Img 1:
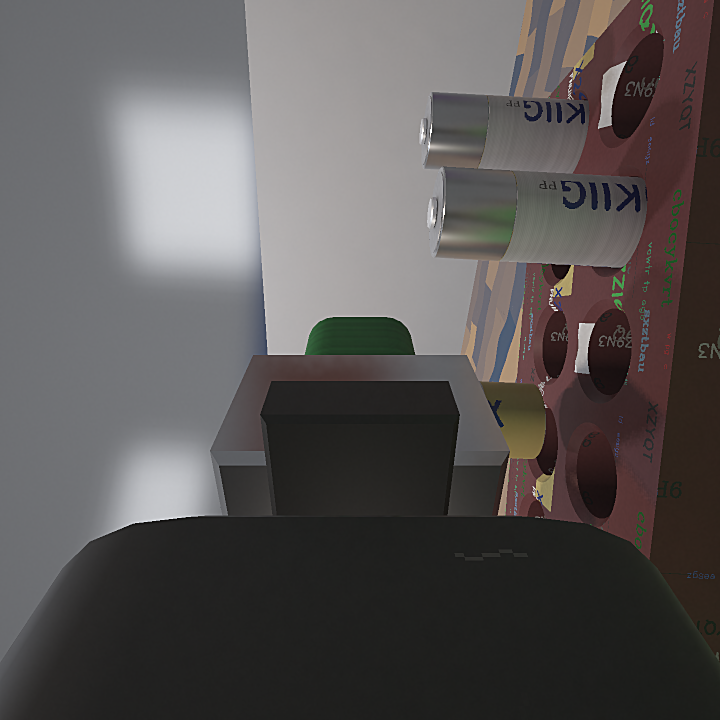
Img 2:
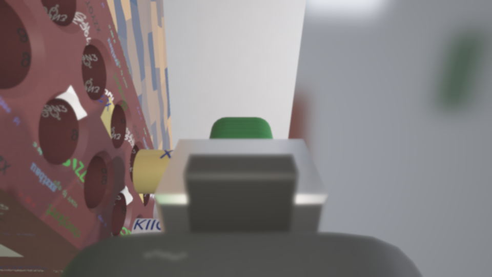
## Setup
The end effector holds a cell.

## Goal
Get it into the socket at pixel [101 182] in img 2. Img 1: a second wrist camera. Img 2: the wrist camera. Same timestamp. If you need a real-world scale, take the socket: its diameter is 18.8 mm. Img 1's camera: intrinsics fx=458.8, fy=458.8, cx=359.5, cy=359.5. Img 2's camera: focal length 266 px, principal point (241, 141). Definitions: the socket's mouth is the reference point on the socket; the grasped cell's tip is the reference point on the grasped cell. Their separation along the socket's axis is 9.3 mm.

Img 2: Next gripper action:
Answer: Shift the cell 4.5 mm down in the image and 13.3 mm closer to the camera. Then guide it straight in.
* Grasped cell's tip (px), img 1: (532, 420)
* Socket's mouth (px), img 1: (588, 473)
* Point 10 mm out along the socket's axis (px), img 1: (543, 471)
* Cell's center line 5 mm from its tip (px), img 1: (511, 420)
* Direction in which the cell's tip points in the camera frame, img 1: [1.00, 0.04, -0.01]
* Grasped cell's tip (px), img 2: (140, 171)
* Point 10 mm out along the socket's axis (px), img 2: (129, 182)
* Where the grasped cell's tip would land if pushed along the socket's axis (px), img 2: (117, 170)
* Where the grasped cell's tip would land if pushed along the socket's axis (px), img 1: (570, 422)
